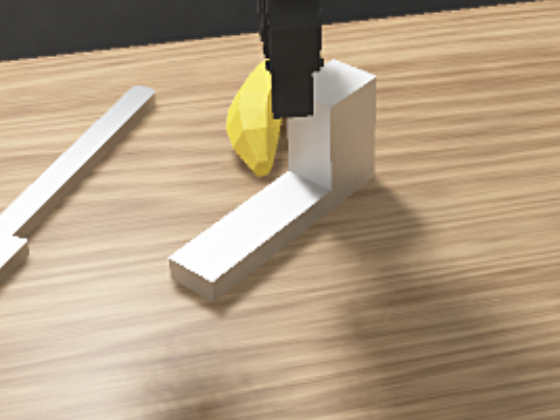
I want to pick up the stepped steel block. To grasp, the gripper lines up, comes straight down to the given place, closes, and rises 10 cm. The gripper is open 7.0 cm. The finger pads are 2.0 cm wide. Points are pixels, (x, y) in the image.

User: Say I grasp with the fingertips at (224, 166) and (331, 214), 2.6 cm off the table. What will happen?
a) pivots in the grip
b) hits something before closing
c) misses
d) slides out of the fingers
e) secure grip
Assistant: c
